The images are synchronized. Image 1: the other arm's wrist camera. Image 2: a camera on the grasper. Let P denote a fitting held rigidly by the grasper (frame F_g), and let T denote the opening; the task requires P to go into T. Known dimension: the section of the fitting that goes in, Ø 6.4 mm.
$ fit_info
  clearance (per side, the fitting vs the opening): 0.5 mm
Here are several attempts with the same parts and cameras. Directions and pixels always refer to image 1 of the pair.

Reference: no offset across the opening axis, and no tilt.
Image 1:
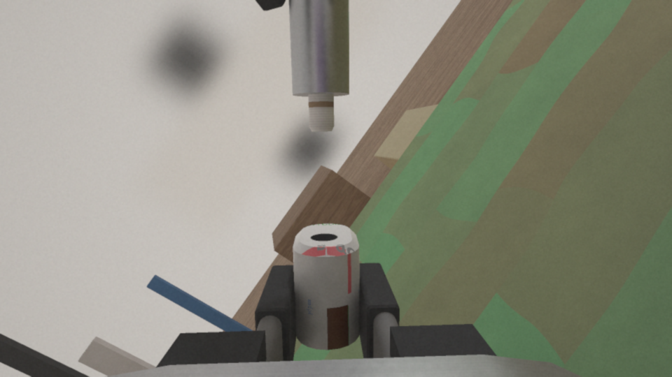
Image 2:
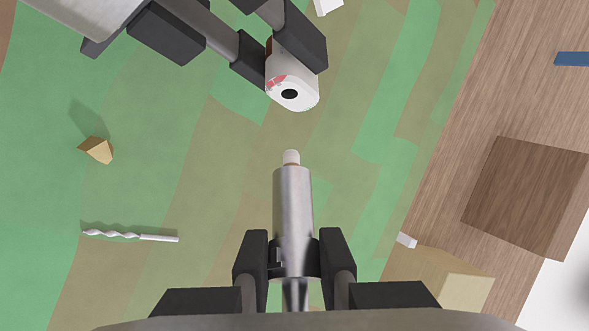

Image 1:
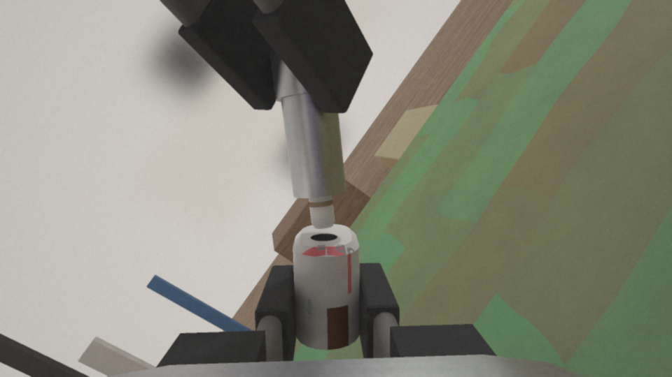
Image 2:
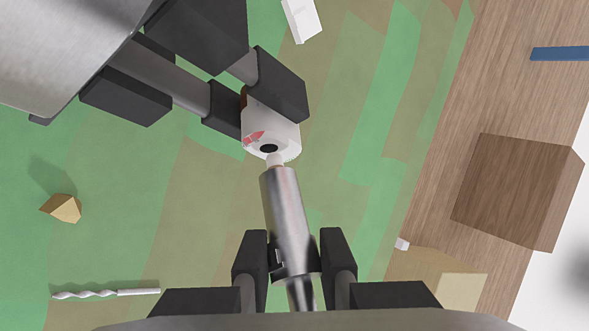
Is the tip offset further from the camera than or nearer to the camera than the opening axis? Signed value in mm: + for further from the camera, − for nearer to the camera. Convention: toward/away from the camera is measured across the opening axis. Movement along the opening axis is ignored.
2.2
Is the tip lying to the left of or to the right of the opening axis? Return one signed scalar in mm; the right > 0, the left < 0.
0.0
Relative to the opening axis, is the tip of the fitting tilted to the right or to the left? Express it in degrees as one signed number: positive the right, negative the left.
5
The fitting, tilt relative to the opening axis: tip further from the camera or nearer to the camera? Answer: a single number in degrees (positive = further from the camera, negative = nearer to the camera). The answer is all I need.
-3
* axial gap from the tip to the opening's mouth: 2.4 mm

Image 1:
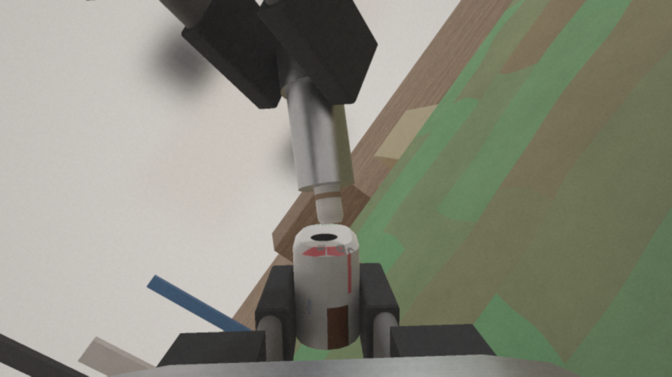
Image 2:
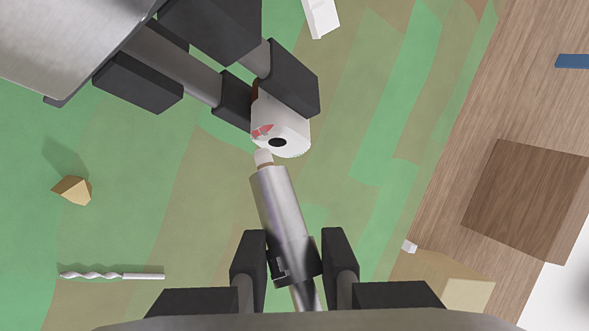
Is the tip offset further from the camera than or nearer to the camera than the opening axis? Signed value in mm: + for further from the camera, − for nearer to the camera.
-6.9
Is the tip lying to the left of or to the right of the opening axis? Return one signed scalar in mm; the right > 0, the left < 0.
1.9
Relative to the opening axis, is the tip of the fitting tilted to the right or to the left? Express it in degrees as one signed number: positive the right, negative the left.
6
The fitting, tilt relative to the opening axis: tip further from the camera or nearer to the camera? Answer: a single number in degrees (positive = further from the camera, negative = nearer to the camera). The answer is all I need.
-17
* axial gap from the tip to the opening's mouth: 5.7 mm

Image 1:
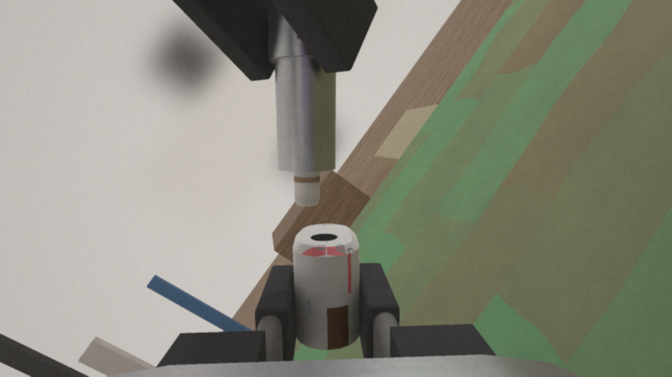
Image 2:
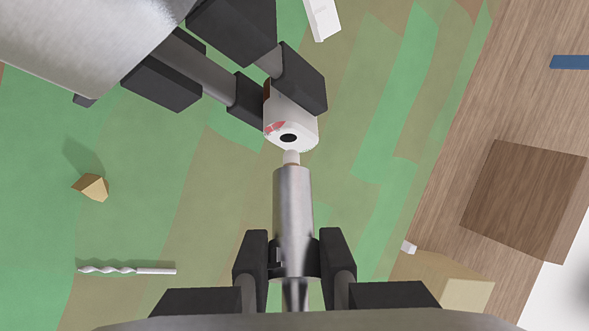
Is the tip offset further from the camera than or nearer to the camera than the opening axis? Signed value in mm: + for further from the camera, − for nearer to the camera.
-3.6
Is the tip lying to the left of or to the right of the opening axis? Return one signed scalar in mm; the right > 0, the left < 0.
-4.2
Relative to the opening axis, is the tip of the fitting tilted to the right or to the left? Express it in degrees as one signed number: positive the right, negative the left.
-1
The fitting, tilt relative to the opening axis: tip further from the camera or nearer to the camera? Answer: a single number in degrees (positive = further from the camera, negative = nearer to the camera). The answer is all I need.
0
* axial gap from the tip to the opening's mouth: 9.9 mm

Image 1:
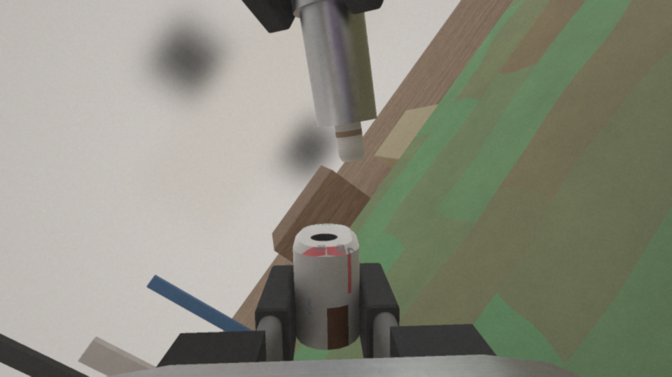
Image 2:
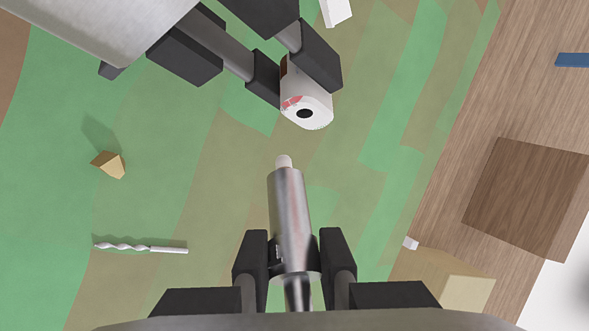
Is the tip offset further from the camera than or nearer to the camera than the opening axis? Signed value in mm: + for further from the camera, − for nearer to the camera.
-5.6
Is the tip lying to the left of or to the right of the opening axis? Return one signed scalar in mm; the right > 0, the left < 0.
7.6
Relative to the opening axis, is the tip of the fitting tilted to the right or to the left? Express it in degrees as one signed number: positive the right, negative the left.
8
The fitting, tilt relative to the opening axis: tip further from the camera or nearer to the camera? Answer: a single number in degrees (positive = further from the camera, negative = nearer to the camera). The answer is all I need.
3
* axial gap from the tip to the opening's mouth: 21.2 mm
